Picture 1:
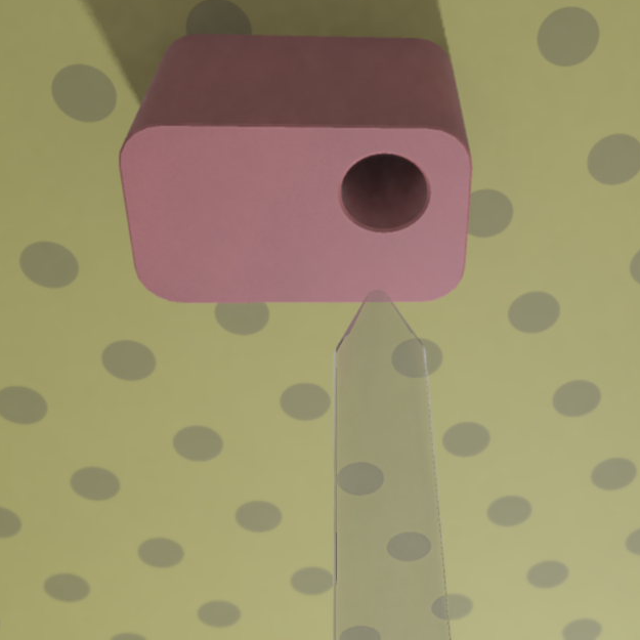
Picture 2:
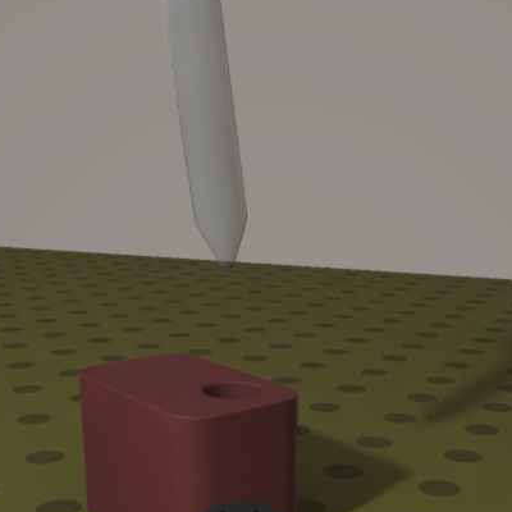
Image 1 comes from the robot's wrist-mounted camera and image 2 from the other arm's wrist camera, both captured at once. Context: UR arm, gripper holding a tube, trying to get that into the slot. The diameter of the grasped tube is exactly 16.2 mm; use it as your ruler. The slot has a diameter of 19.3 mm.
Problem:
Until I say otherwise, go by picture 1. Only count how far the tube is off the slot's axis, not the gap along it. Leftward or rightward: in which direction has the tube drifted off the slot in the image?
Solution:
Leftward
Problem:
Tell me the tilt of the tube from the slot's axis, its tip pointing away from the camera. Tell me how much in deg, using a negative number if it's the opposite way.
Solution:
-10
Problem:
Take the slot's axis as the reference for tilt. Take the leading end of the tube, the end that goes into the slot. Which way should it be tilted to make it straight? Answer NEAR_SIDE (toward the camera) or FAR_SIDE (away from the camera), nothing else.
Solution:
FAR_SIDE
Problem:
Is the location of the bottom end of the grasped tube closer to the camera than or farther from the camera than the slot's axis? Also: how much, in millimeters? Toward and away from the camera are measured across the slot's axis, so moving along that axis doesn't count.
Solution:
0 mm
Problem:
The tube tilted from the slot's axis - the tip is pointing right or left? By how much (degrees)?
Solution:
Left, 1 degree
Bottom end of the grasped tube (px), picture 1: [377, 297]
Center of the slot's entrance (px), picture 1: [384, 193]
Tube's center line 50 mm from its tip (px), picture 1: [387, 539]
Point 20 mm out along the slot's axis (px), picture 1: [386, 242]
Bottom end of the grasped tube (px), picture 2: [227, 266]
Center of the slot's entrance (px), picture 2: [233, 389]
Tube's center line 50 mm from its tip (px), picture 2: [203, 94]
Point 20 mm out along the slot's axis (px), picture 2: [232, 328]
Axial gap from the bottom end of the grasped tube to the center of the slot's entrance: 39 mm
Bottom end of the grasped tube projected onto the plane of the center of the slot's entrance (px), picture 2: [229, 388]
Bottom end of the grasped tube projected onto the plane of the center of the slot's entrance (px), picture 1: [374, 193]
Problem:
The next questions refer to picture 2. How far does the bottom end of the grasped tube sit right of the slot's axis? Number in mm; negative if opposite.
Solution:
-1
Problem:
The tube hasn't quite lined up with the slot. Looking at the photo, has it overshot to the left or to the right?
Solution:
It has overshot to the left.
